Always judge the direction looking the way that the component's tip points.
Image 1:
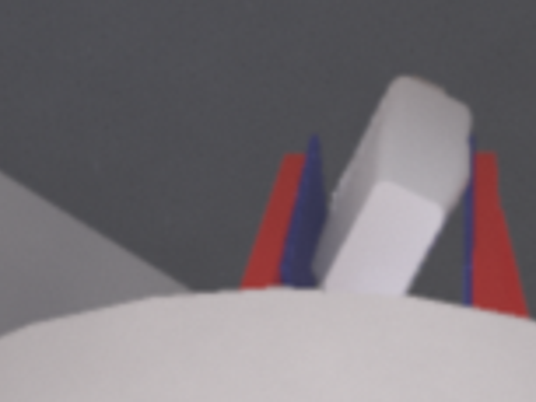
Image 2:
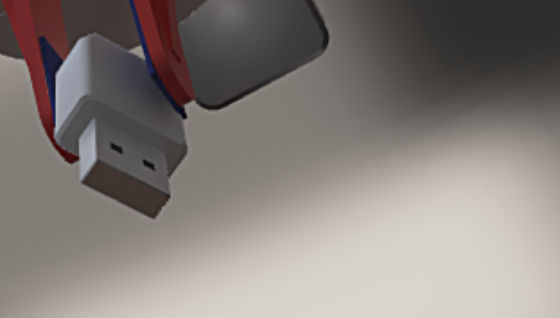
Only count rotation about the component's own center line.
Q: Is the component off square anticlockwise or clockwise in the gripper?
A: Clockwise
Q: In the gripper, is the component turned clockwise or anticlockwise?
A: Clockwise
